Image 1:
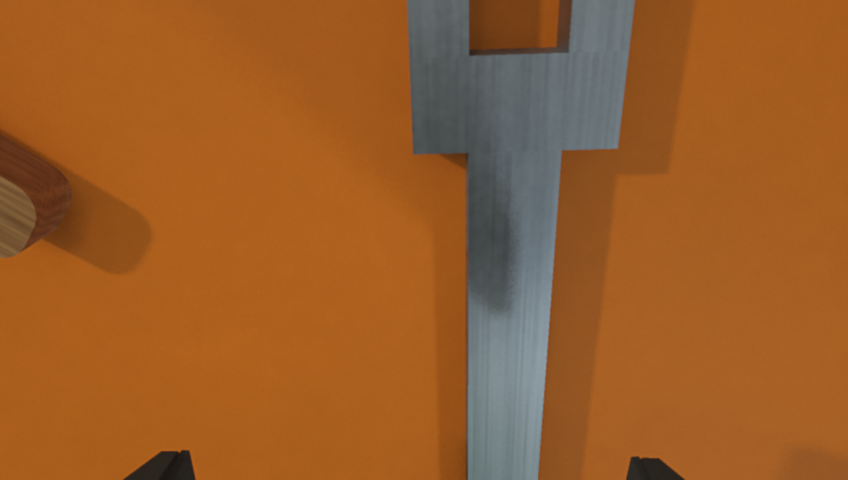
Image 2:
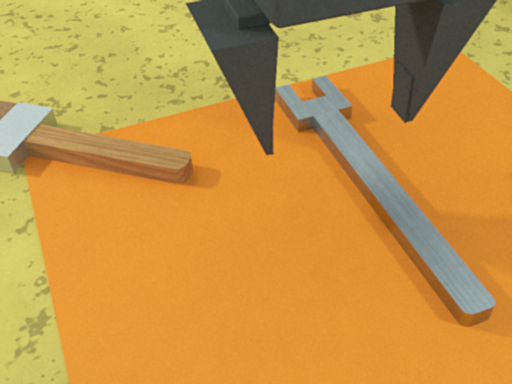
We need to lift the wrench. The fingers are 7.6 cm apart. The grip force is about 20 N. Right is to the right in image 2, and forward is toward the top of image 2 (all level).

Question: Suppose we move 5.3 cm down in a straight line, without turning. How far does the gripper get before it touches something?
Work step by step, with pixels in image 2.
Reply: Path of the gripper's tip: (334, 129) to (330, 200)
Height above the table: 4.0 cm to -1.4 cm
After 4.0 cm, a finger hits the table at (264, 190).
Answer: About 4.0 cm
